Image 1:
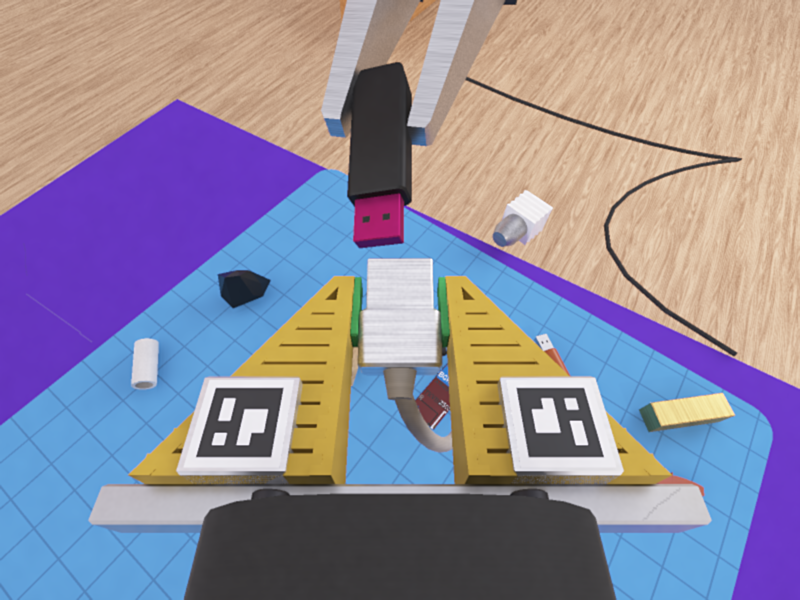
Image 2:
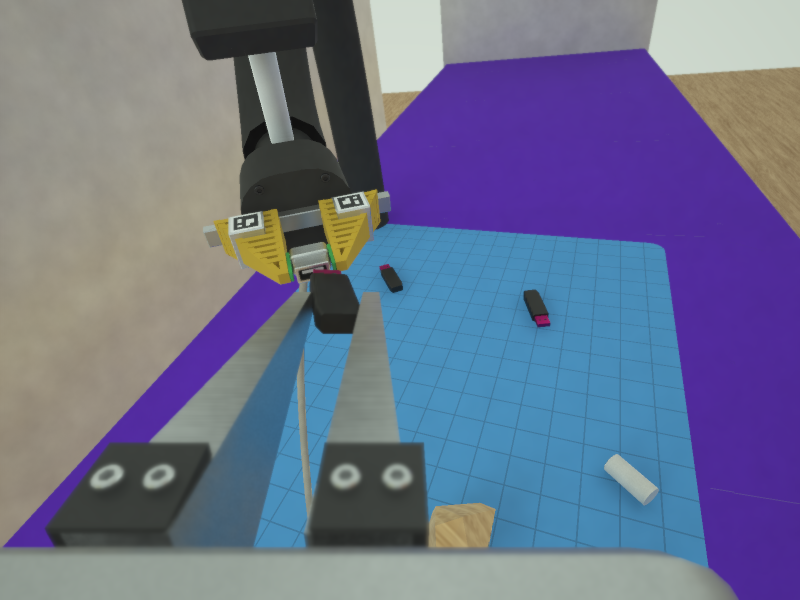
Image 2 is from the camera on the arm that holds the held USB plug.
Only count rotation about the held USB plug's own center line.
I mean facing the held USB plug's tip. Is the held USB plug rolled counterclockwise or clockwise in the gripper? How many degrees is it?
7° counterclockwise

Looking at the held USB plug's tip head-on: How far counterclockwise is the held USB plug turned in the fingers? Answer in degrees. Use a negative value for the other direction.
+7

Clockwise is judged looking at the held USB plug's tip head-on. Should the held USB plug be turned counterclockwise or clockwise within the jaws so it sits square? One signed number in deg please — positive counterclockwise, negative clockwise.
-7

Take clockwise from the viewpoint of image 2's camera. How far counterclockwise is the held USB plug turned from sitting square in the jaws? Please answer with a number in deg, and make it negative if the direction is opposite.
-7
